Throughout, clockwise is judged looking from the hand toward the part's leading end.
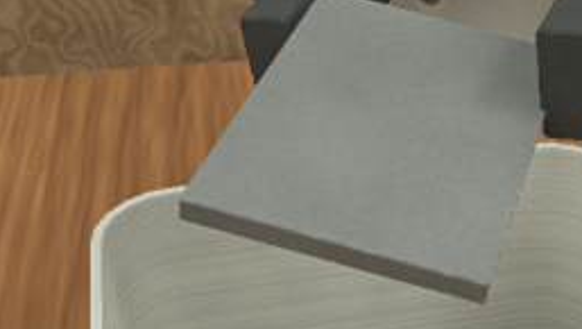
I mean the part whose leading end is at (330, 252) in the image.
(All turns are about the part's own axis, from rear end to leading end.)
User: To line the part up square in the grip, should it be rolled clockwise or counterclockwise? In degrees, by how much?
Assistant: 16° clockwise

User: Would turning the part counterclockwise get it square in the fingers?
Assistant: No
